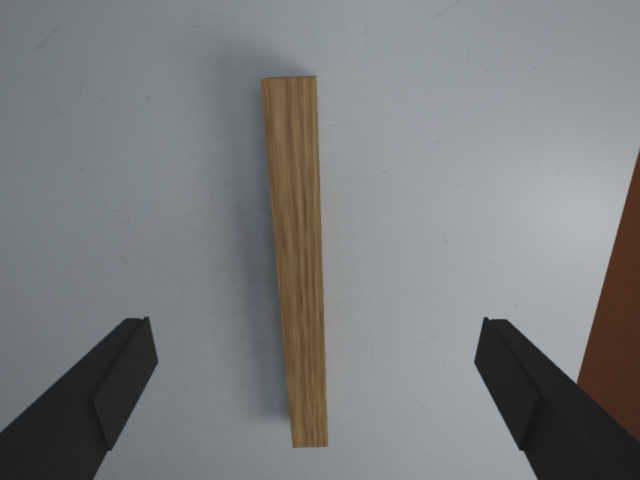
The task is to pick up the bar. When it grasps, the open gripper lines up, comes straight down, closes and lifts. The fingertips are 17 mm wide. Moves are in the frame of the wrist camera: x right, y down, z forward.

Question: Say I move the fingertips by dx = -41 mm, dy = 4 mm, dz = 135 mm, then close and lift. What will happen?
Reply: It's held firmly, and lifts cleanly.

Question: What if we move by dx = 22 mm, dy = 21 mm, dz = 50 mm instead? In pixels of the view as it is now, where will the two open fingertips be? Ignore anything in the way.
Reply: (258, 358) and (483, 358)

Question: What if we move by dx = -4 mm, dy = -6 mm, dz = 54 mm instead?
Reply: (199, 292) and (417, 293)

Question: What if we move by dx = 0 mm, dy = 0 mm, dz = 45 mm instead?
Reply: (201, 311) and (433, 311)
